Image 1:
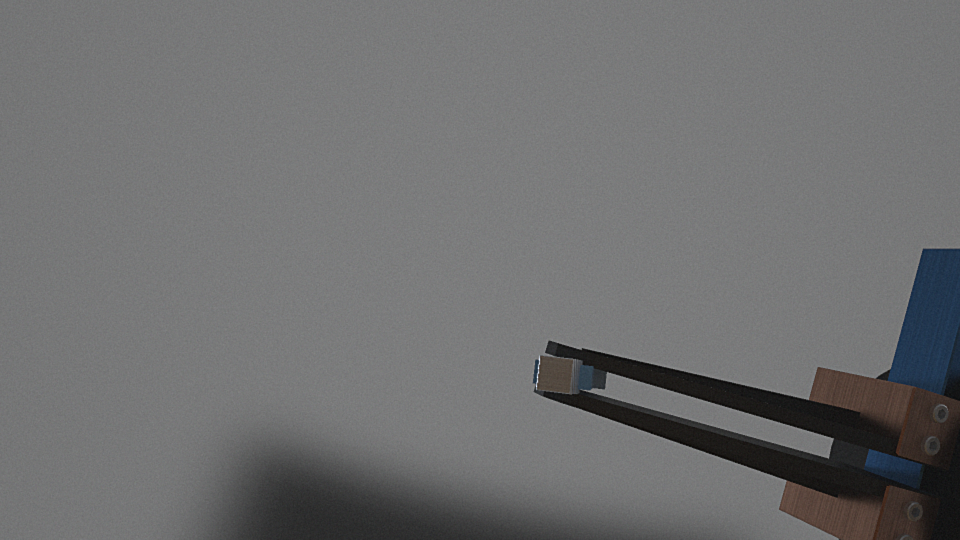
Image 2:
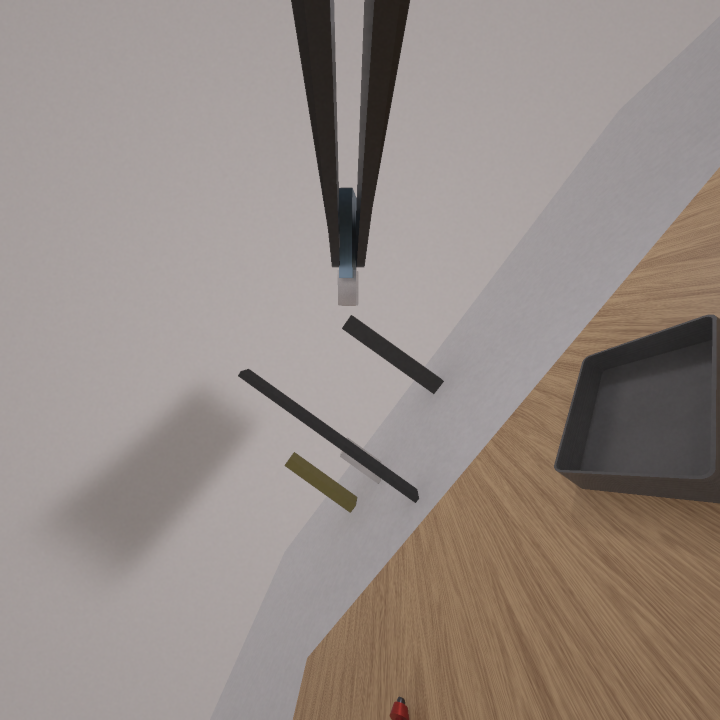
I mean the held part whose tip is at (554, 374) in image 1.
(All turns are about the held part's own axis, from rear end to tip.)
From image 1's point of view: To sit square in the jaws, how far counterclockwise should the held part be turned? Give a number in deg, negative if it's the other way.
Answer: -10
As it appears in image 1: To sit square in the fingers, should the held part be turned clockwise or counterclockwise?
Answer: clockwise
